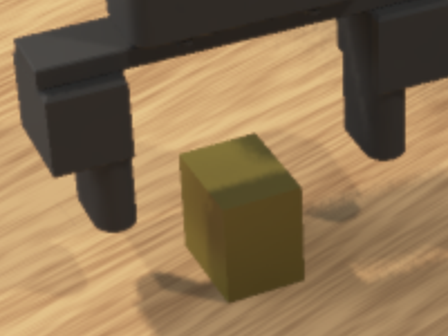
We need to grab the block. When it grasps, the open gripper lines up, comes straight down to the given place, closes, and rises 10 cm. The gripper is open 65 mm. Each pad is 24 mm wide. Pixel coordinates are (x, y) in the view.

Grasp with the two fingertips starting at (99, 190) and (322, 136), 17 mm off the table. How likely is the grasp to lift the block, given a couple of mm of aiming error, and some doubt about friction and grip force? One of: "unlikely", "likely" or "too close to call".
too close to call
